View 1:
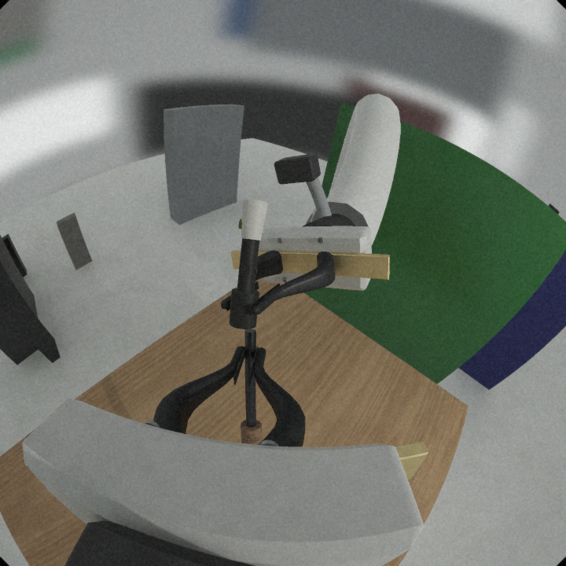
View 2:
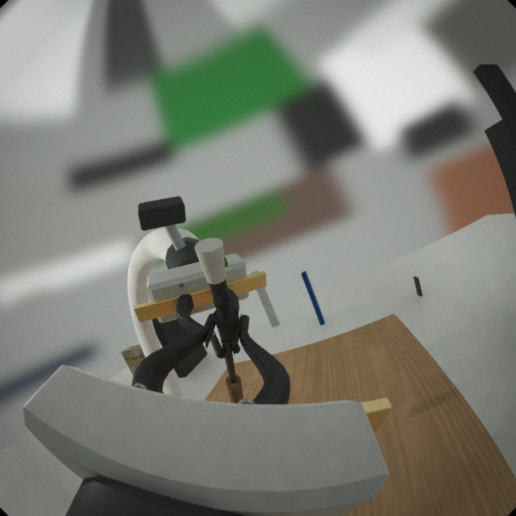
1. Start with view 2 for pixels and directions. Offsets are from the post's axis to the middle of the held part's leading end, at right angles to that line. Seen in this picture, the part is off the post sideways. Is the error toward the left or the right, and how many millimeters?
Toward the right, 4.1 mm

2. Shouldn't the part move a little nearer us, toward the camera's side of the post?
Yes

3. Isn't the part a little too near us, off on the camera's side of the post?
No

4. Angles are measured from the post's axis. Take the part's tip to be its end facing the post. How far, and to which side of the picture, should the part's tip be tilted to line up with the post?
5.1° to the left

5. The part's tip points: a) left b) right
b

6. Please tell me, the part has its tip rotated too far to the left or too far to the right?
Too far to the right.
